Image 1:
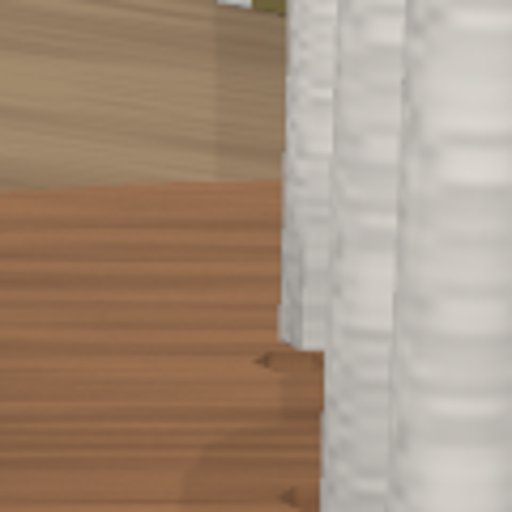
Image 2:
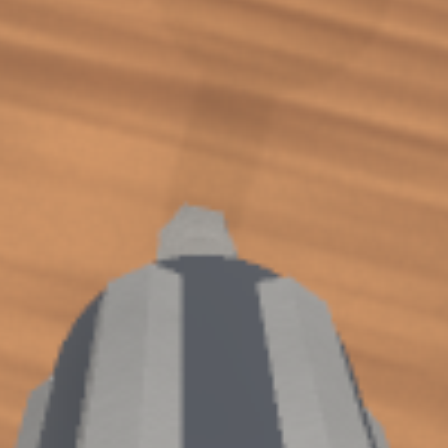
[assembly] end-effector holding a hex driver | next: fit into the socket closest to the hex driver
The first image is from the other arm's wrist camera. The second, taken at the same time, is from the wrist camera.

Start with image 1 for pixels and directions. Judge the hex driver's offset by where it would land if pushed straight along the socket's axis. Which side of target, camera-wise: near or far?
Near.

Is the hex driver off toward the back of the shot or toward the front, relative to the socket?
Toward the front

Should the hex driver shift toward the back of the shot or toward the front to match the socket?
Toward the back

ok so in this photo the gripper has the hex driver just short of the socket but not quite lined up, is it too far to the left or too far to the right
too far to the right

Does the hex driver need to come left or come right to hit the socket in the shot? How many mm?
Left, 2.0 mm
